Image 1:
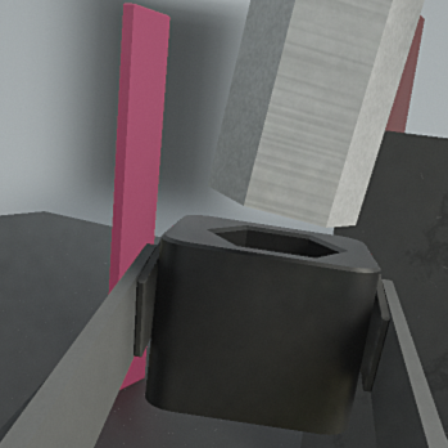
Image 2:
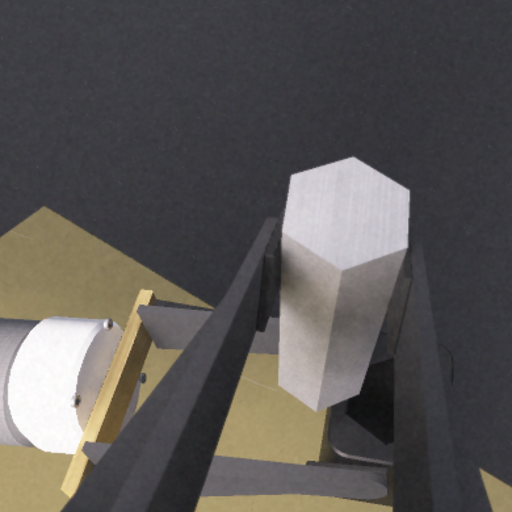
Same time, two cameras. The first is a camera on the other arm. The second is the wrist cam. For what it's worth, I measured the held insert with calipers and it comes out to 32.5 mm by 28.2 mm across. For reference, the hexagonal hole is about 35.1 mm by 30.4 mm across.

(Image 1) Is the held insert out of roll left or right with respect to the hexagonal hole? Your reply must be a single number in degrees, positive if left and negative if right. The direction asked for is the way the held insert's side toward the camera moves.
-3
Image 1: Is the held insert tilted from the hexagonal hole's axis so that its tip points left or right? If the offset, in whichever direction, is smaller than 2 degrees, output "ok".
left
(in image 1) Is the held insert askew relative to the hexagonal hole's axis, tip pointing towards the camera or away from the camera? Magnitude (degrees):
1 degree away
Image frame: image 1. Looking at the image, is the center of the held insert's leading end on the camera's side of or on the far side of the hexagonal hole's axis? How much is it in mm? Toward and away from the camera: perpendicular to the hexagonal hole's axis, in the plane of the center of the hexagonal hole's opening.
27.2 mm to the camera's side
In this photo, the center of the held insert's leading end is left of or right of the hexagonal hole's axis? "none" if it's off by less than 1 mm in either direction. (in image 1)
none
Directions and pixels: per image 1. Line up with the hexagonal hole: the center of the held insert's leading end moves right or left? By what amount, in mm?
0.1 mm right
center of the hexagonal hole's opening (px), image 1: [277, 240]
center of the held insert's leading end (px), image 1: [282, 205]
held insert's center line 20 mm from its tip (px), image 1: [308, 109]
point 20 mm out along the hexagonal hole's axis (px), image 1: [289, 161]
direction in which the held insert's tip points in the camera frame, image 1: [-0.26, 0.92, 0.29]
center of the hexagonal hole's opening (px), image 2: [390, 397]
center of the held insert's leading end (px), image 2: [321, 367]
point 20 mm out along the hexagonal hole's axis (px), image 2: [401, 371]
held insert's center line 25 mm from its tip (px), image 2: [326, 337]
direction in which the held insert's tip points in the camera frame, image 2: [-0.11, 0.51, 0.85]
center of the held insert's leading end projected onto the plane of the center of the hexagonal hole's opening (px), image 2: [317, 383]
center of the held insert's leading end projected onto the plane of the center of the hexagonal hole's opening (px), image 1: [273, 261]
